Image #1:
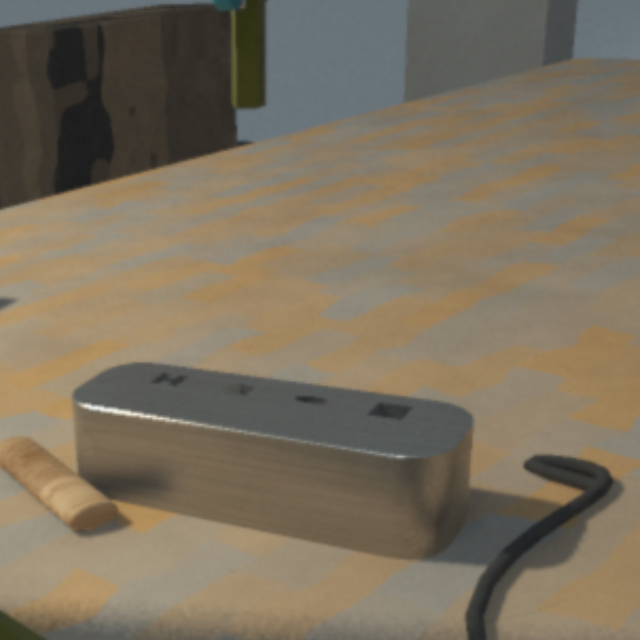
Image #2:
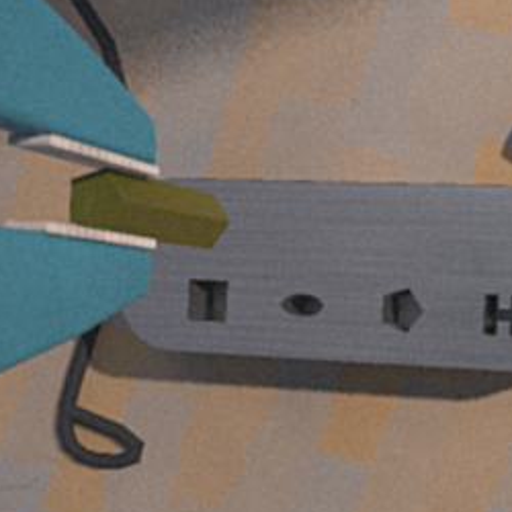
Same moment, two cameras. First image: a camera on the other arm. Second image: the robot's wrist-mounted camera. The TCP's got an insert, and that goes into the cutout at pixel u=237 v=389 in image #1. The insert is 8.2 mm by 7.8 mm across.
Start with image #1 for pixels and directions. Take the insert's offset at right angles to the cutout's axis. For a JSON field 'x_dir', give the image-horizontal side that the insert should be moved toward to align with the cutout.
left

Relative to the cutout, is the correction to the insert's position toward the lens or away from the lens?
Away from the lens

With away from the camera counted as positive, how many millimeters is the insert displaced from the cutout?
-14.3 mm

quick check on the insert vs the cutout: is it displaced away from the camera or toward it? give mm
toward the camera, 14.3 mm
